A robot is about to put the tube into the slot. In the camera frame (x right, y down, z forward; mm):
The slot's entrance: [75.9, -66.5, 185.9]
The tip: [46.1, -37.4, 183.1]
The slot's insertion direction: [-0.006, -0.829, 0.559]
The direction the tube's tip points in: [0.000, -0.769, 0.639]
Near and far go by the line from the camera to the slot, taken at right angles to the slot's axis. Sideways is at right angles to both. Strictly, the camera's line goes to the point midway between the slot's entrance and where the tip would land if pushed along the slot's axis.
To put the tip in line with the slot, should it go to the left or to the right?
Right
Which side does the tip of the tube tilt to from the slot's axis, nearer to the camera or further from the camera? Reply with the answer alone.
Further
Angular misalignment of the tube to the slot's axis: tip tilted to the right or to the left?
Left
